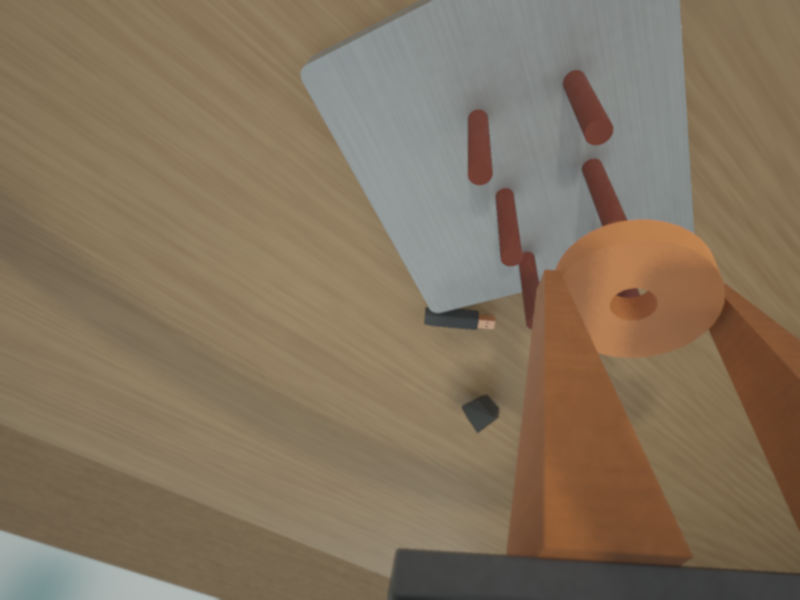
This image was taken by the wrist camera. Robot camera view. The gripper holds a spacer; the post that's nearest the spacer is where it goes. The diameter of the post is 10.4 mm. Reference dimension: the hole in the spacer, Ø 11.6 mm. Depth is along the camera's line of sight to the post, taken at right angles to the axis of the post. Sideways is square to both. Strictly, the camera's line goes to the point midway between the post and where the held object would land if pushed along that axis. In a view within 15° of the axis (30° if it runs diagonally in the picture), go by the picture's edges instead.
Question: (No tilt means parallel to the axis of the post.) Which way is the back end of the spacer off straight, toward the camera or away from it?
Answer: Toward the camera, by 6°.
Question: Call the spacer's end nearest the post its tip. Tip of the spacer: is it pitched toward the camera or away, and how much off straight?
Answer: Away, 6°
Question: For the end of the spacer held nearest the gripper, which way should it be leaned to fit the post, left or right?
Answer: right
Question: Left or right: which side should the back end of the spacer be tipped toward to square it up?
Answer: Right
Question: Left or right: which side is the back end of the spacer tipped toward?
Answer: Left
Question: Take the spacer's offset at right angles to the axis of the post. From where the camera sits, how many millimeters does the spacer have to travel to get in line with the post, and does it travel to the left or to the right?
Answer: 9 mm, to the right
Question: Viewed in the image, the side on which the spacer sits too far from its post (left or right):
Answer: Left
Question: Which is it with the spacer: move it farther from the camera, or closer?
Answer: Move it closer to the camera, 9 mm.
